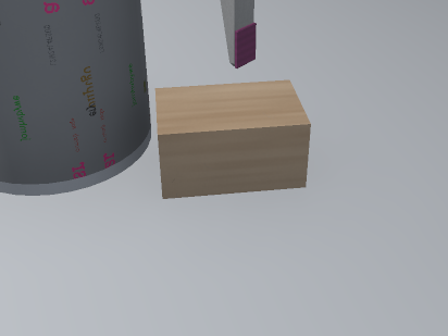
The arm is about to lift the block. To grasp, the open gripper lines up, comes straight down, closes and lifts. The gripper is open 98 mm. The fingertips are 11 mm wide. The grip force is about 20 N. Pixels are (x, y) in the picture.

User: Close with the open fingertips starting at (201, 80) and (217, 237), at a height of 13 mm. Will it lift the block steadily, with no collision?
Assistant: Yes.
